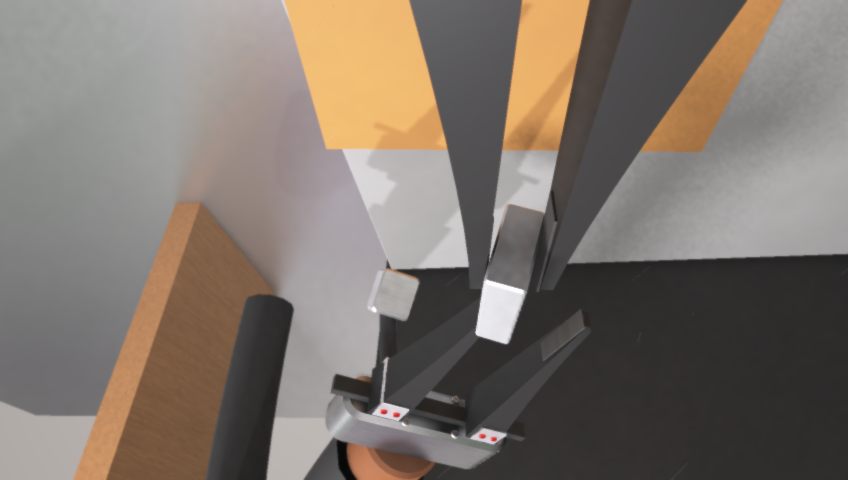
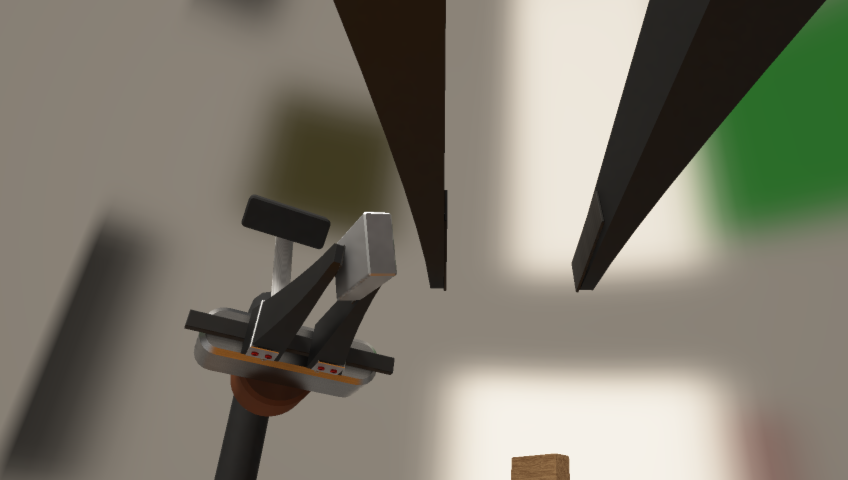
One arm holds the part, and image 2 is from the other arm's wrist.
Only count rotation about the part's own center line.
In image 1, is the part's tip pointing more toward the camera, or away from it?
Away

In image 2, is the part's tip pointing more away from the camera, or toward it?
Toward

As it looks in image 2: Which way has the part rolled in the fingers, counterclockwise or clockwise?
Counterclockwise

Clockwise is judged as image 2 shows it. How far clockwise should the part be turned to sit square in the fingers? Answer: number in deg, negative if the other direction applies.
16
